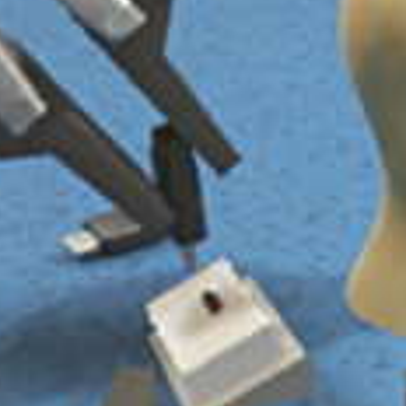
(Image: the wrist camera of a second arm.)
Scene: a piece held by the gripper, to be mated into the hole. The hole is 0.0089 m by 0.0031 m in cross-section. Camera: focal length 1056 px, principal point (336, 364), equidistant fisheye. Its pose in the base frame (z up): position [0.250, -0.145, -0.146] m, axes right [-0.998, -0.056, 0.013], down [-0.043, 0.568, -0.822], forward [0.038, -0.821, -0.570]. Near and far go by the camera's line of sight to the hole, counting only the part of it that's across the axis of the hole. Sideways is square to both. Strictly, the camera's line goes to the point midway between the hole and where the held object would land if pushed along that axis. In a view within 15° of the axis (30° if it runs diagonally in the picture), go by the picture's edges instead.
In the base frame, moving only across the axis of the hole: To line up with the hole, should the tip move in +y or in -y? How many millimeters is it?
+y, 4.0 mm
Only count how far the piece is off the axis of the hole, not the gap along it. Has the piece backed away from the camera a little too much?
Yes
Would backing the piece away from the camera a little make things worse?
Yes
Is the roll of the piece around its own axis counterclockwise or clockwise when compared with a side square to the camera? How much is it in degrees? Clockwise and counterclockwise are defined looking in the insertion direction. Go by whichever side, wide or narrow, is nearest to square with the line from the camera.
Hard to tell from this view: probably between 2.0° counterclockwise and 36.0° counterclockwise. I'd look again from closer, or from another side.
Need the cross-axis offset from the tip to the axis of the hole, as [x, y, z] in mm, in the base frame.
[-1.6, 4.0, -0.1]
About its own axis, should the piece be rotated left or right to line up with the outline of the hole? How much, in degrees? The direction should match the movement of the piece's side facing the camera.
Unclear from this view: probably between 13.0° left and 21.0° right. A closer look or another angle would help.
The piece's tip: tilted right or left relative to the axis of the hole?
left
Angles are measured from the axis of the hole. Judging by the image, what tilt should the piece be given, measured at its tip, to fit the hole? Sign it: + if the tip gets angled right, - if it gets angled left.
18.1°
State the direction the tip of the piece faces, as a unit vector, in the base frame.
[-0.09, -0.03, -1.00]
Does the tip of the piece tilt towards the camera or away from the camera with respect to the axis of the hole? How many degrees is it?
towards, 1.0°
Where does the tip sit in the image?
(190, 262)
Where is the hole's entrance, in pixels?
(212, 302)
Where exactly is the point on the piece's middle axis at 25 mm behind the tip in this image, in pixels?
(170, 144)
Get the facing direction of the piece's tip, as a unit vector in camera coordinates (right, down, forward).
[0.07, 0.81, 0.59]
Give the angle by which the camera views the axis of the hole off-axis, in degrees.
55.4°
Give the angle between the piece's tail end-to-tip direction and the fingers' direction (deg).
30.8°
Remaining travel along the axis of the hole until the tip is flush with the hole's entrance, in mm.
7.8 mm
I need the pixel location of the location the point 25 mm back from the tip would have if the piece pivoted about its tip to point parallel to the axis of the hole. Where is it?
(130, 161)
